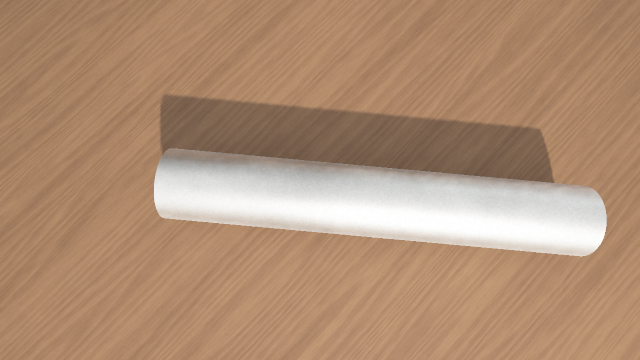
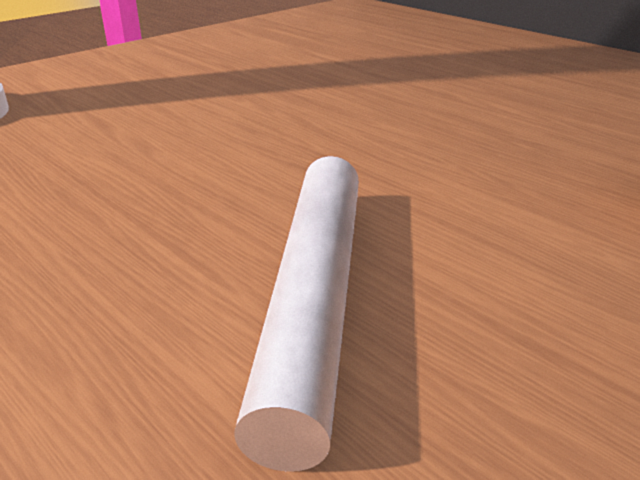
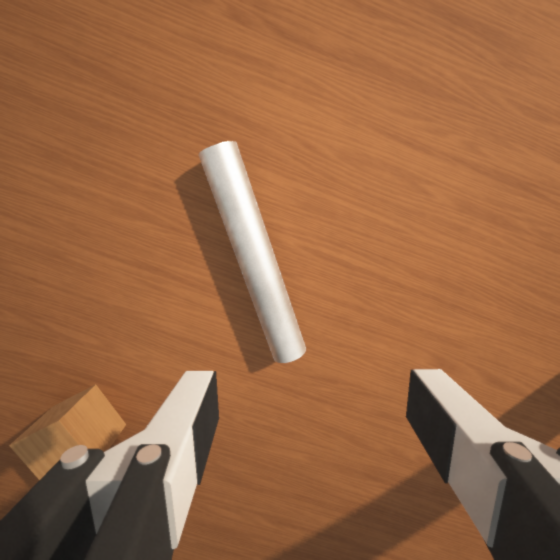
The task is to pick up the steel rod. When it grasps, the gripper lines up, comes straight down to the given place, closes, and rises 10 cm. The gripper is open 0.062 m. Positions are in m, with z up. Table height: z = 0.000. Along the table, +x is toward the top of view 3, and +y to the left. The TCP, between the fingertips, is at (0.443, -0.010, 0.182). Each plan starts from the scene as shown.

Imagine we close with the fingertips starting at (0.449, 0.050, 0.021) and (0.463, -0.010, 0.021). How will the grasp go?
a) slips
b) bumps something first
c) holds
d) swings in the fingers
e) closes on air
a

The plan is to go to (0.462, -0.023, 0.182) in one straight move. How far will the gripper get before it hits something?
All the way

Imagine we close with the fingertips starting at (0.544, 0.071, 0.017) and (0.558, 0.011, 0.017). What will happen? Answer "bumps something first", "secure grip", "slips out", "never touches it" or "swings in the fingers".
swings in the fingers

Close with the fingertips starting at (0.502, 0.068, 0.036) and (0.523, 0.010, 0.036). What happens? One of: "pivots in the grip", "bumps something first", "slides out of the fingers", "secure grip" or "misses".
misses

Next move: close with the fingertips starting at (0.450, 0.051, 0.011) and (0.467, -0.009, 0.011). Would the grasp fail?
No.
